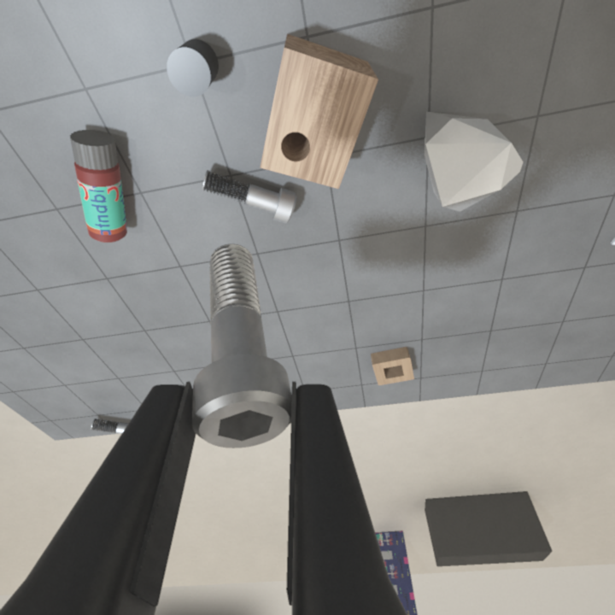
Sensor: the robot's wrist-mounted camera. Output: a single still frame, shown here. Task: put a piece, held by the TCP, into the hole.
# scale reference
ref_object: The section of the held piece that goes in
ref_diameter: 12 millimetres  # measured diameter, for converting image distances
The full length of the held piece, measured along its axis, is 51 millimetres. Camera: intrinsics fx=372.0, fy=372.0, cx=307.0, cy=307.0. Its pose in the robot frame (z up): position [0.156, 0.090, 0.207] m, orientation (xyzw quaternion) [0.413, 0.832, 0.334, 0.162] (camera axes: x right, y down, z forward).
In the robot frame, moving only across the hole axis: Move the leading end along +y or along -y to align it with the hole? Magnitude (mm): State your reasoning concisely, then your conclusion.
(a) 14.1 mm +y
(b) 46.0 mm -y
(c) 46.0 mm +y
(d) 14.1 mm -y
Move right ≈ 16.4 mm, along [-0.44, 0.90, 0.00]
Move to the far side ≈ -1.4 mm, along [0.90, 0.44, 0.00]
y: 16.4 × 0.9 + -1.4 × 0.44 = 14.1 mm
Answer: a
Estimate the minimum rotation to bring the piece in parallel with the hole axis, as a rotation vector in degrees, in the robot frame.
[9, 6, 0]
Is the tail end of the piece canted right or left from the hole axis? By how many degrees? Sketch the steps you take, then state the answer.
Leading end at (231, 260)
50 mm back along its center line: (245, 421)
If it were straight, that would be at (192, 425)
The difference has a component of 51.6 px right
At about 5.59 px/mm, that's 51.6 / 5.59 = 9.2 mm
Its tail end leans asin(9.2 / 50) = 11° that way, so its leading end points left
Answer: Right, 11°
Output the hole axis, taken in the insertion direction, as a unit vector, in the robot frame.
[0.00, 0.00, -1.00]
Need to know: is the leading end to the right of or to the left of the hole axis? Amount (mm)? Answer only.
Left, 16.4 mm
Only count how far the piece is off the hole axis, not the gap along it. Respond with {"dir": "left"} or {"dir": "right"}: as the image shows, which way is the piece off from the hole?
{"dir": "left"}
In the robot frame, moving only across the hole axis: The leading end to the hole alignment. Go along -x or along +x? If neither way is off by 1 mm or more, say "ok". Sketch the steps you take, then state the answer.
Move right ≈ 16.4 mm, along [-0.44, 0.90, 0.00]
Move to the far side ≈ -1.4 mm, along [0.90, 0.44, 0.00]
x: 16.4 × -0.44 + -1.4 × 0.9 = -8.5 mm
Answer: -x
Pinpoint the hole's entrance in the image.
(295, 147)
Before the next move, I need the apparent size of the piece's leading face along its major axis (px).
42 px
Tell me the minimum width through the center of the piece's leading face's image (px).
34 px
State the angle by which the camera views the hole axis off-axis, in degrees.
20°
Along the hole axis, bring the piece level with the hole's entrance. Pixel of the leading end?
(259, 143)
